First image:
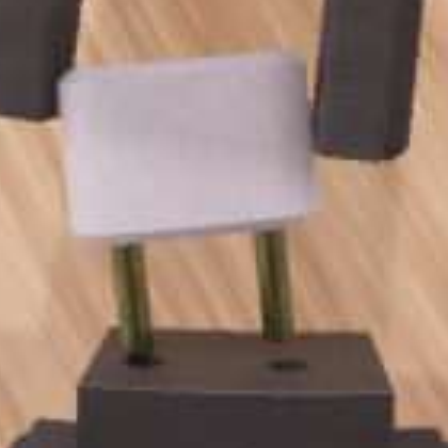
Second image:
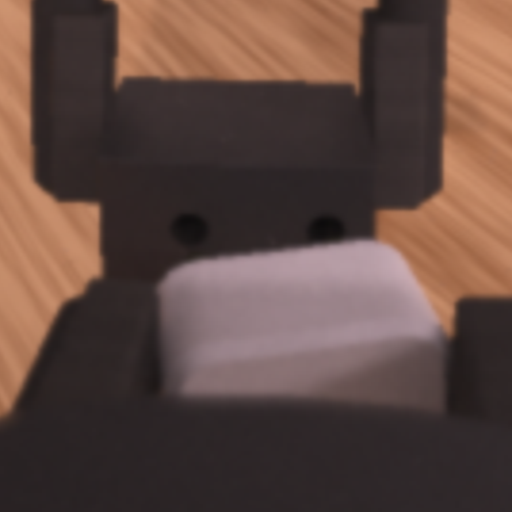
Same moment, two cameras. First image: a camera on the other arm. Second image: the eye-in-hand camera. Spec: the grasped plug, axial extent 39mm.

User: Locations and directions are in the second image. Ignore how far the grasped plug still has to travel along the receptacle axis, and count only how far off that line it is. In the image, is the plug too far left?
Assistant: No

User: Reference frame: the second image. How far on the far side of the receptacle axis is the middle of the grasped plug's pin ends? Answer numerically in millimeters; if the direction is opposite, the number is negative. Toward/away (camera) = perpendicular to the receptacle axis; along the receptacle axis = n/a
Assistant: +3.5

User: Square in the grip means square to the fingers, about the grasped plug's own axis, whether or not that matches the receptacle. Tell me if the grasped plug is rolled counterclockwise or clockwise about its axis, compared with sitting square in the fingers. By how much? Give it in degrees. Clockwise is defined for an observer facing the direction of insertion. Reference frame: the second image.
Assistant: Counterclockwise, 5 degrees

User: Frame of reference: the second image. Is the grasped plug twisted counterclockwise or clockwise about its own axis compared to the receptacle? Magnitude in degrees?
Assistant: Counterclockwise, 5 degrees

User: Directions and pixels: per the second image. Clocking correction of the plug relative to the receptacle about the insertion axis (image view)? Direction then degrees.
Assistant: CW 5 deg

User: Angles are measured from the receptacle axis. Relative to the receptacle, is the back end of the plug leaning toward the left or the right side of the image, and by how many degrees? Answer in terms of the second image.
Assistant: Toward the right side, 7 degrees
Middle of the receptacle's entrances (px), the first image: (216, 364)
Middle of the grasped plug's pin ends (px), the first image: (209, 346)
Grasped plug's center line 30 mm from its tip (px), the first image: (186, 128)
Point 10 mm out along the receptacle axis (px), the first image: (216, 292)
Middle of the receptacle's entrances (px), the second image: (257, 231)
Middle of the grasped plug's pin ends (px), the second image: (265, 257)
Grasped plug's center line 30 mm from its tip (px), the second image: (302, 373)
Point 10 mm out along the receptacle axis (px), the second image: (259, 265)
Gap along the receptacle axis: 1.4 mm
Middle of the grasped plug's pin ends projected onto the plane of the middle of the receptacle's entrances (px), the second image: (264, 253)
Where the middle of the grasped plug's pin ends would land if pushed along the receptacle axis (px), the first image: (209, 356)
